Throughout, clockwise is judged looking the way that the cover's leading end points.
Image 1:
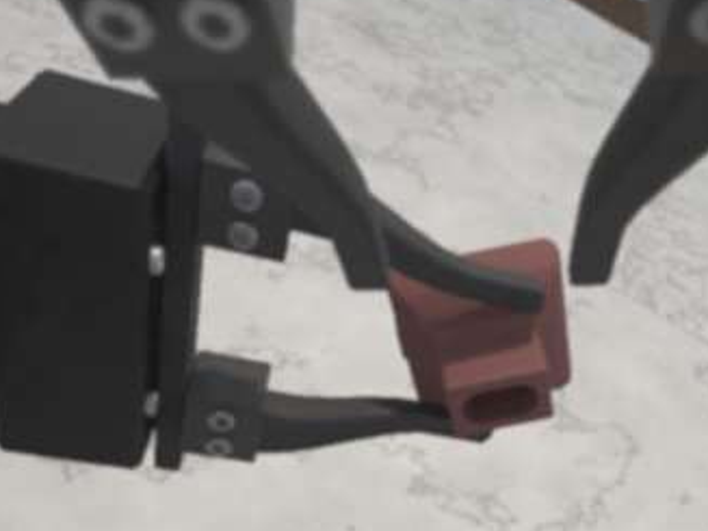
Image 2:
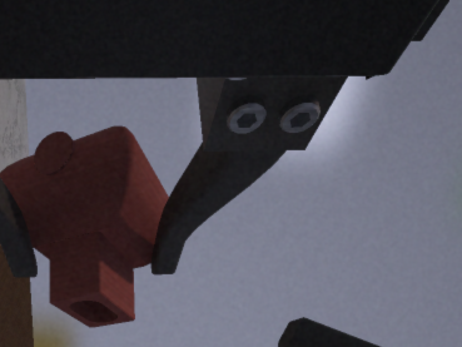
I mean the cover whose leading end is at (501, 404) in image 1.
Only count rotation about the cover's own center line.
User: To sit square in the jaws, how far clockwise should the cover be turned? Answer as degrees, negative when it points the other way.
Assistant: -26

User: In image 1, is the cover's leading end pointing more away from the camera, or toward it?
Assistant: Toward
